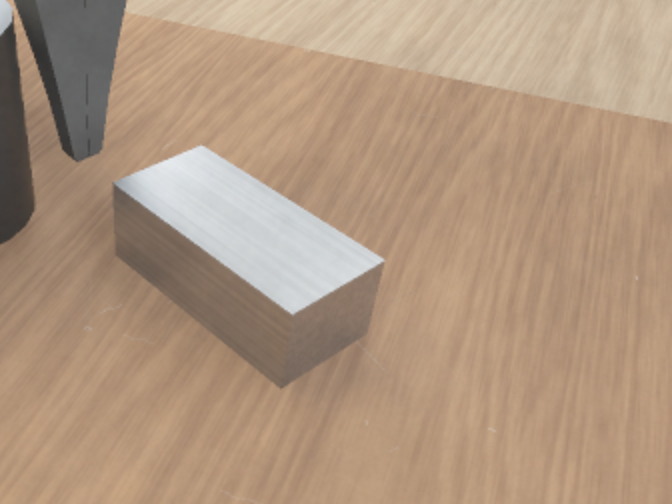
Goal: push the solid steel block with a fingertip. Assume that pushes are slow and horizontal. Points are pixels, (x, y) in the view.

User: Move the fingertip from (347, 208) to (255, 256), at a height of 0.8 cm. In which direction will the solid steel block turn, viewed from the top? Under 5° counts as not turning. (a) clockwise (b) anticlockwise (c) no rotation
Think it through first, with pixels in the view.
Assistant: In the view, it goes mostly left.
The center of mass is at (238, 257). Projected to the push's height, it's at (237, 267).
The push's line passes through the center of mass.
Pushing left, through the center of mass, slides it with almost no turn.
Answer: c
